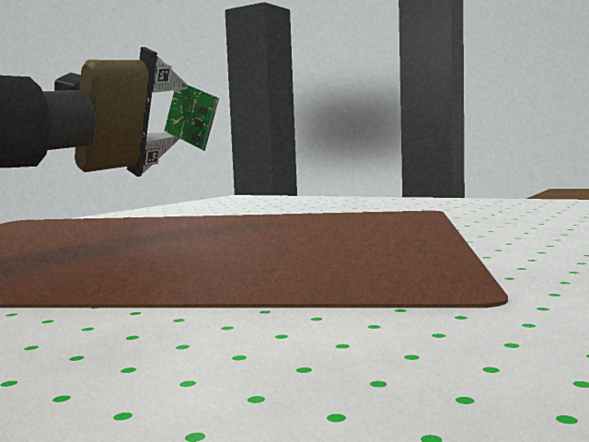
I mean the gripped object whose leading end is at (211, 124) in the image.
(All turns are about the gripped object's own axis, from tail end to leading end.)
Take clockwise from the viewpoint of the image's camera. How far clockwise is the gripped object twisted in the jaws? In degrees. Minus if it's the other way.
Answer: 11

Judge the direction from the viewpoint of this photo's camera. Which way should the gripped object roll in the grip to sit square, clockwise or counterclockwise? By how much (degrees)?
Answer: counterclockwise, 11°
